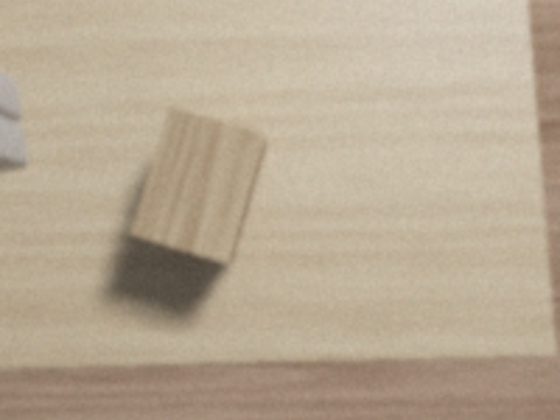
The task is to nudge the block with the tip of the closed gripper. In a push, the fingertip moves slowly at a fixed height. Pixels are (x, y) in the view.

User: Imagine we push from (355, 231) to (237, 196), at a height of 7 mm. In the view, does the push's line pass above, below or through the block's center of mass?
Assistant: Through it

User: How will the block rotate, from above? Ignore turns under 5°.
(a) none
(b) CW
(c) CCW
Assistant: a
